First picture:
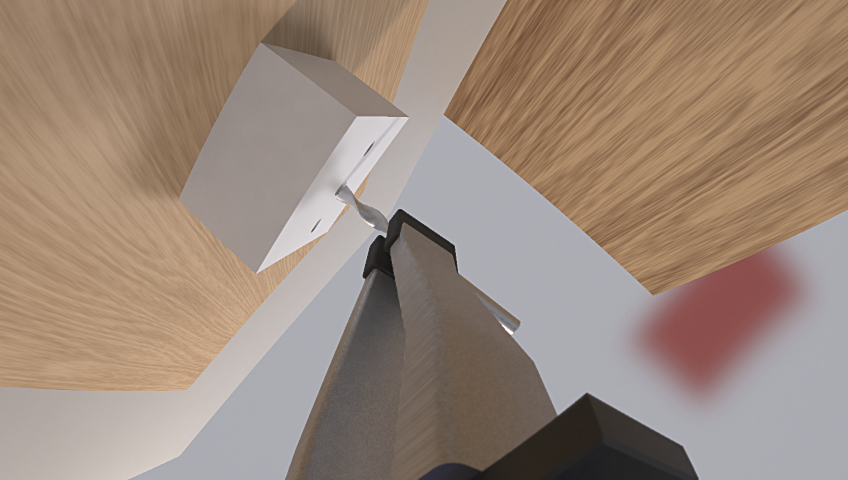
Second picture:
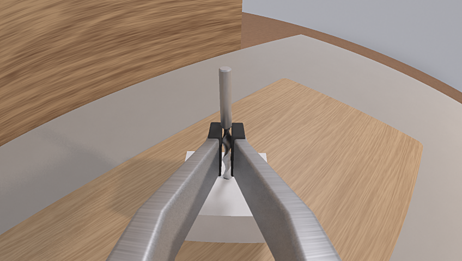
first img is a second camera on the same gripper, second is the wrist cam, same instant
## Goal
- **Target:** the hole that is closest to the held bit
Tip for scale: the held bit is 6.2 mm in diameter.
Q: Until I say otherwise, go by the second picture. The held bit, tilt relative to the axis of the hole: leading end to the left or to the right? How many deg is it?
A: 1 deg right

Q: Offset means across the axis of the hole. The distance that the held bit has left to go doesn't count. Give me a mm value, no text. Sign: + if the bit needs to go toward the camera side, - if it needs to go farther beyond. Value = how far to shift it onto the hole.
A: -2.7

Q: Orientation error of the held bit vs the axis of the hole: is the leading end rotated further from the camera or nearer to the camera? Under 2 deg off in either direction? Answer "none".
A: none
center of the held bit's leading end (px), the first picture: (341, 192)
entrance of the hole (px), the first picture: (341, 188)
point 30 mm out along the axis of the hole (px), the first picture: (405, 241)
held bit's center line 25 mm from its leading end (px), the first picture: (396, 235)
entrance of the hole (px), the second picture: (227, 175)
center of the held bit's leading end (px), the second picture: (227, 177)
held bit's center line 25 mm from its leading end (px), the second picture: (226, 150)
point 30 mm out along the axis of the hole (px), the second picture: (227, 143)
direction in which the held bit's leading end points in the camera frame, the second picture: [0.00, 0.79, 0.61]
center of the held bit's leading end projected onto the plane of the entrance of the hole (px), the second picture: (227, 178)
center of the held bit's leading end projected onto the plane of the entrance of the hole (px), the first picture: (338, 189)
